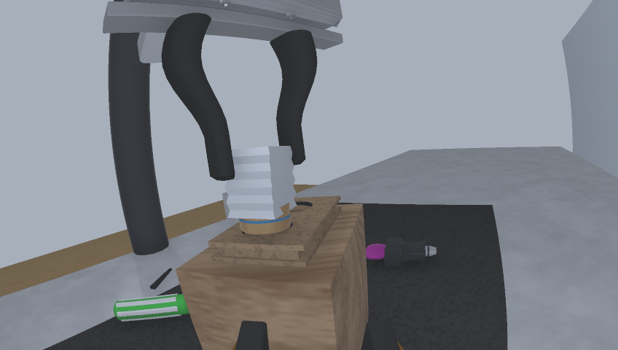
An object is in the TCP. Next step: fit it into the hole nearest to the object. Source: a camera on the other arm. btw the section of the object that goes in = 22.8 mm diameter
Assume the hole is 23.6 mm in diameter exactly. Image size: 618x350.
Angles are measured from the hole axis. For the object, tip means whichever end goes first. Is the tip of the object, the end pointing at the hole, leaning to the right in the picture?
No
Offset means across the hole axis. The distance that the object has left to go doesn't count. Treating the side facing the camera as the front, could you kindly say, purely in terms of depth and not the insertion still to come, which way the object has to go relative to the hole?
Toward the back
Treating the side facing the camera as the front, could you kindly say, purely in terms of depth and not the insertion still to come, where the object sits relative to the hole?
In front of it
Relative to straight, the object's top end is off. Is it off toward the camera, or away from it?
away
